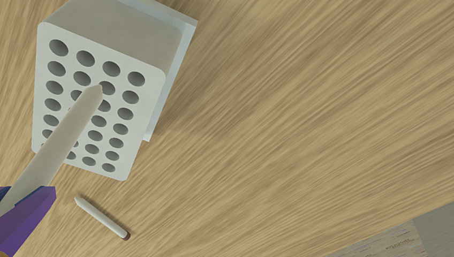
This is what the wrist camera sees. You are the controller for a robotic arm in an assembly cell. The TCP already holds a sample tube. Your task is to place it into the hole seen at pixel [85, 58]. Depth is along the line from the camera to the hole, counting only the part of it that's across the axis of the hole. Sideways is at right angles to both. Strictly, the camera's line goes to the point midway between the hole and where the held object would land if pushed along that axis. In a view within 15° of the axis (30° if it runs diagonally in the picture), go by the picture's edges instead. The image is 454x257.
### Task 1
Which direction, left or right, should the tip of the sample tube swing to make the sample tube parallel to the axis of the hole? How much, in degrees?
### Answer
1° left

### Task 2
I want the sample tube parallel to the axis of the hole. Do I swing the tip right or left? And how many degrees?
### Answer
1° left

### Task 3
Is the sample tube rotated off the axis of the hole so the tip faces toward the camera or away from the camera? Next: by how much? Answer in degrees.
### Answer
0°

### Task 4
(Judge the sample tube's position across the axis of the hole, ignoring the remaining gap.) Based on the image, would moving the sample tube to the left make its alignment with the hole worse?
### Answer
No

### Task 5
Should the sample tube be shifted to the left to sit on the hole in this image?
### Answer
Yes

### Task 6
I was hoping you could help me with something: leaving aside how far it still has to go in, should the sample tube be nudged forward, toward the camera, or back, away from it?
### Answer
back

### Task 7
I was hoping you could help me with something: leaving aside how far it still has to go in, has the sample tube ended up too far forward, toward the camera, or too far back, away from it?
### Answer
forward

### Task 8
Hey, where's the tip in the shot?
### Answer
(99, 86)

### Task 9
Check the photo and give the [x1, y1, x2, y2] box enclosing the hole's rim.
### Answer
[76, 50, 94, 66]

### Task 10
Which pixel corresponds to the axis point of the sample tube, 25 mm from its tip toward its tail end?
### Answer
(79, 116)

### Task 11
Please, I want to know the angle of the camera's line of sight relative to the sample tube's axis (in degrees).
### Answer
41

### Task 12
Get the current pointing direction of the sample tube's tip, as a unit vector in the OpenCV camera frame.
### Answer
[0.07, -0.65, 0.76]

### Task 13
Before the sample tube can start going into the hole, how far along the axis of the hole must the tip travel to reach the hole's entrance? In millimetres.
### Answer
28.5 mm

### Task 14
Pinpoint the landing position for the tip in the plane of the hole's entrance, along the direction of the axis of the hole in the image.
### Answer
(117, 59)

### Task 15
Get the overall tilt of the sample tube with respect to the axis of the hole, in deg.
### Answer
1
